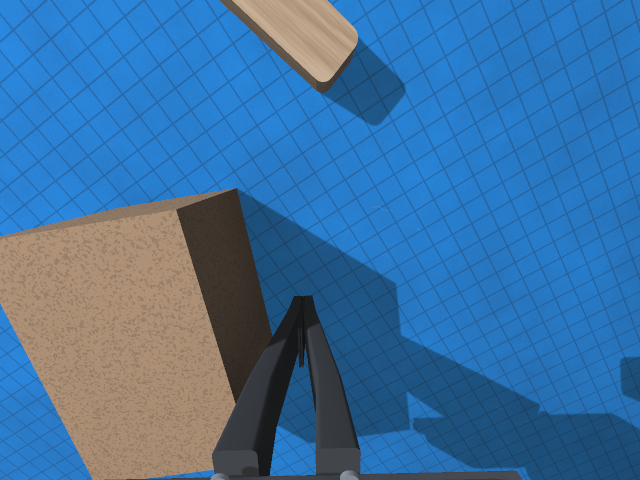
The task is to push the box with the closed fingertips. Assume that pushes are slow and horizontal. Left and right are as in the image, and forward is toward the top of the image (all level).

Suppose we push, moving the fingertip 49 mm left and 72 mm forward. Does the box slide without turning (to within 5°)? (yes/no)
no

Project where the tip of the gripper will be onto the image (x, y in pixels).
(212, 196)
